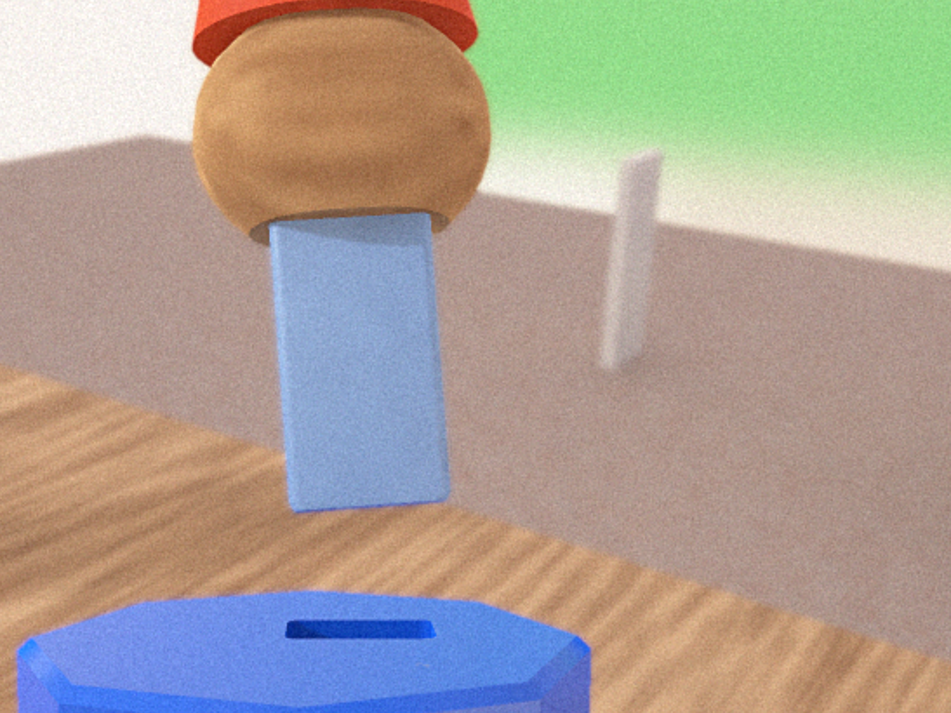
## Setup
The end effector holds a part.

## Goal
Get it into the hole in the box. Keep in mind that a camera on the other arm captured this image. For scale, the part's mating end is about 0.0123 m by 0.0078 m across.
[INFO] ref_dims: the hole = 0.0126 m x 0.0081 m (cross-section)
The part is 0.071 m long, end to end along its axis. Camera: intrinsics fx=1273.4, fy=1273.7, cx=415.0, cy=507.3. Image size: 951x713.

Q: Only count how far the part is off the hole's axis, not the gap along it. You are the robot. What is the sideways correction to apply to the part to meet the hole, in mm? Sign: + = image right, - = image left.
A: -1 mm
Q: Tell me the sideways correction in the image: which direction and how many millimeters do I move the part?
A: Left, 1 mm
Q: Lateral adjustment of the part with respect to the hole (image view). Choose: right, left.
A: Left
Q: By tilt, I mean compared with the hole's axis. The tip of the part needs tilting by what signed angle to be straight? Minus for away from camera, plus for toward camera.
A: -7.8°
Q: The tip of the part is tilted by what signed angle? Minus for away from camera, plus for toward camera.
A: +7.8°
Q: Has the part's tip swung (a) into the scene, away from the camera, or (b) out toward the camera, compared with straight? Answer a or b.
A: b
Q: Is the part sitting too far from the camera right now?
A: No
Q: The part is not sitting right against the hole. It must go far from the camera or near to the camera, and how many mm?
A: Far from the camera, by 8 mm.
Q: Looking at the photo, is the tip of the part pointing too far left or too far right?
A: It's pointing too far right.
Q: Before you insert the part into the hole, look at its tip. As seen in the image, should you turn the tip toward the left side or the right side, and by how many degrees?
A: The left side, 4.4 degrees
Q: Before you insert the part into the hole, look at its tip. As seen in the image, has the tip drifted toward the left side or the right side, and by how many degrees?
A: The right side, 4.4 degrees
